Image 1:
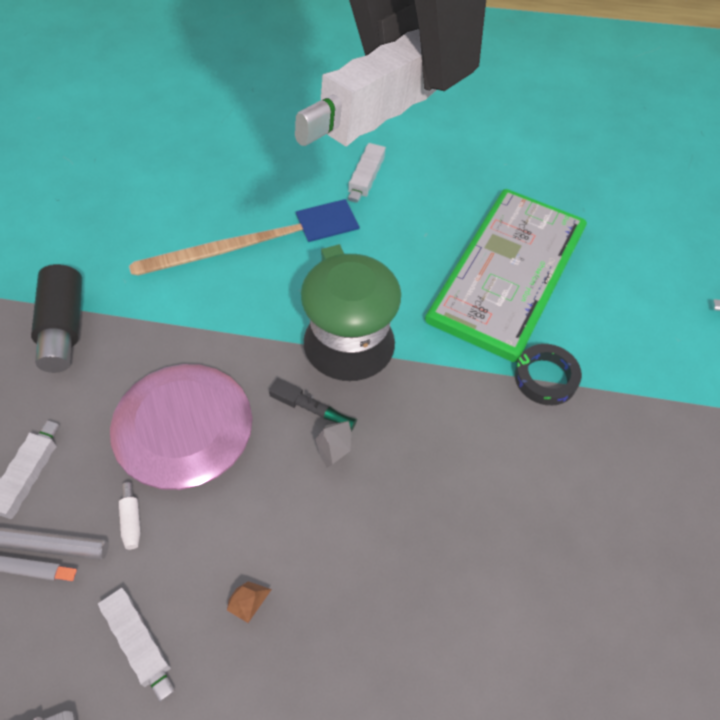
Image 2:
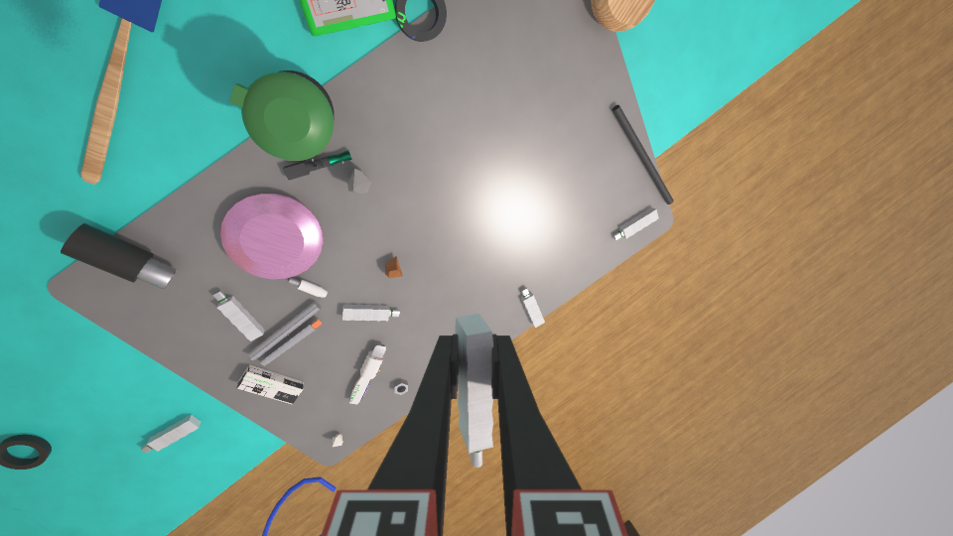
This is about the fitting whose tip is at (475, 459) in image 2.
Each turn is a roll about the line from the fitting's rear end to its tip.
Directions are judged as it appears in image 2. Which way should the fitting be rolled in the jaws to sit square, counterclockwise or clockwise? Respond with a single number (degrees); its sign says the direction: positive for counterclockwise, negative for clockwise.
-17

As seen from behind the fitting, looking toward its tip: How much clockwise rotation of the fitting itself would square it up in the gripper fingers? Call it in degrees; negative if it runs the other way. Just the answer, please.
17

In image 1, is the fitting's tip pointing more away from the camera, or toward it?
Toward
